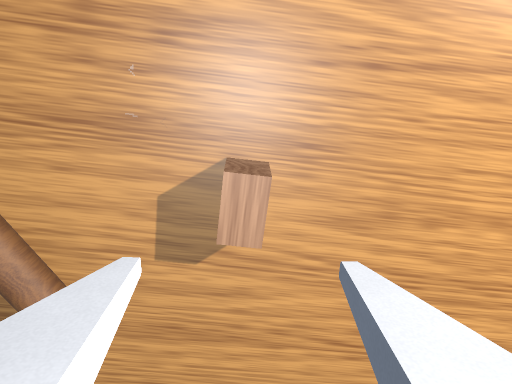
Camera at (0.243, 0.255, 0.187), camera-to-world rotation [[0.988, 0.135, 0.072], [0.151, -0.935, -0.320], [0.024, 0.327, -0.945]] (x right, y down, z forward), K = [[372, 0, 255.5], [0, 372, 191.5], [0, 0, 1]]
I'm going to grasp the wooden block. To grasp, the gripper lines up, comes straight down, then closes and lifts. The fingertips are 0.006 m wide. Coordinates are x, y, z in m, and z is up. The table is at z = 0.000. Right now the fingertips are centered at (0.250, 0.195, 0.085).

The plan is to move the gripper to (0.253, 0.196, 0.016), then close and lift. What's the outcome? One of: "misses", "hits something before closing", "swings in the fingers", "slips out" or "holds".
holds

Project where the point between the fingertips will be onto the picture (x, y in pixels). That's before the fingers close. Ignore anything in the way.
(249, 193)

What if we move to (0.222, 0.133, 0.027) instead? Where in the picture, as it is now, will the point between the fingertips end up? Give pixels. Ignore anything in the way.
(171, 309)

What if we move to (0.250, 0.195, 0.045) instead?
(242, 217)

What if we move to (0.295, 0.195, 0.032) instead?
(341, 219)

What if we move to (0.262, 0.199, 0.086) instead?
(281, 262)
